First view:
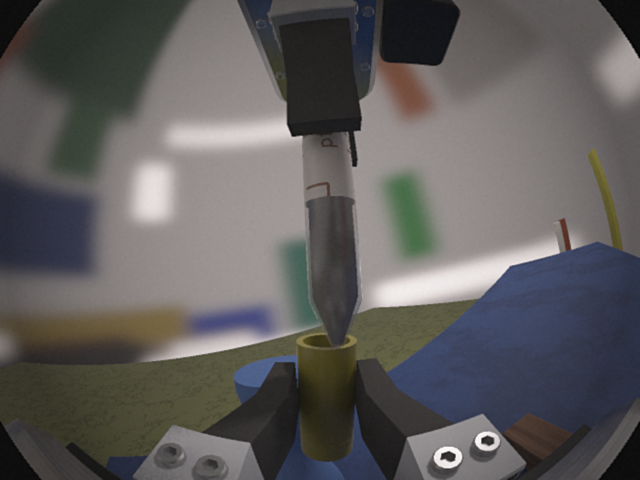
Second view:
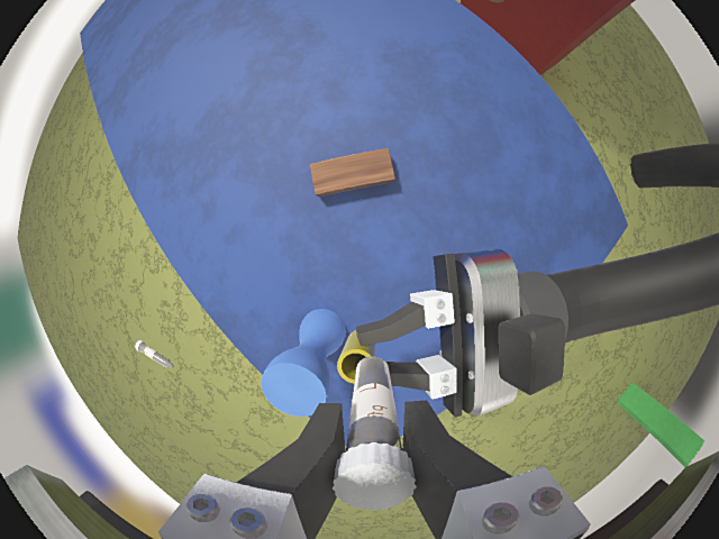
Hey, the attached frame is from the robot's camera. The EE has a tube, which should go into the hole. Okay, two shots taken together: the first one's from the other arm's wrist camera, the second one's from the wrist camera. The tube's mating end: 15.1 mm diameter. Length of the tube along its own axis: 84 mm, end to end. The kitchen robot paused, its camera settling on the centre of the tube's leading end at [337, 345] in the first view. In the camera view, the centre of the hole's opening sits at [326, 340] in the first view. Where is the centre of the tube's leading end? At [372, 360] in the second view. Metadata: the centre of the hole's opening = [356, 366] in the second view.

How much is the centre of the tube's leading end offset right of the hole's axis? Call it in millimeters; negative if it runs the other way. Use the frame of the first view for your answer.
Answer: 3.4

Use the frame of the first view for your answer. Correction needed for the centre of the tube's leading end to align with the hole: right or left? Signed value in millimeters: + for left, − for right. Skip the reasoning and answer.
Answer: 3.4

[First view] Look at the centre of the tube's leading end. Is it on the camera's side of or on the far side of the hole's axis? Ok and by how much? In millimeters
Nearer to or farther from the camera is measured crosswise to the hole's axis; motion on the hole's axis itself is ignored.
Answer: 8.8 mm to the camera's side

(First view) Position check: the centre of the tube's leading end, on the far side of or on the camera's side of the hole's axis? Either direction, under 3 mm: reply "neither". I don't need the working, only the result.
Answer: camera's side
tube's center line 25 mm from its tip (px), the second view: [372, 381]
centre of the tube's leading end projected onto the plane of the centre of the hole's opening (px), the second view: [372, 359]
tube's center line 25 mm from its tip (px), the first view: [333, 259]

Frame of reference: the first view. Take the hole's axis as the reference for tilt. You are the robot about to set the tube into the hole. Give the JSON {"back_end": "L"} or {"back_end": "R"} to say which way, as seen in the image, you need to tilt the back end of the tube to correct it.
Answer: {"back_end": "R"}

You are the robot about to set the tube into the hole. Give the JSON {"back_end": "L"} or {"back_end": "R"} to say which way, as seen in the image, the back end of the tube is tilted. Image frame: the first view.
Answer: {"back_end": "L"}
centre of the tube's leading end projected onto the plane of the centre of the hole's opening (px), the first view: [337, 348]
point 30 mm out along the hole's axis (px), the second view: [350, 392]
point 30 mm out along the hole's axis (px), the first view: [325, 249]
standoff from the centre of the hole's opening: 1.0 mm
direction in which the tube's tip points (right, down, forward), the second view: [0.04, -0.03, 1.00]

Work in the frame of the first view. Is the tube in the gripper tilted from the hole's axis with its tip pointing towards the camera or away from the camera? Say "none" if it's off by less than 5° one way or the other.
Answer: none

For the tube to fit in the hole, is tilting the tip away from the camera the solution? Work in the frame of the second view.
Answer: Yes
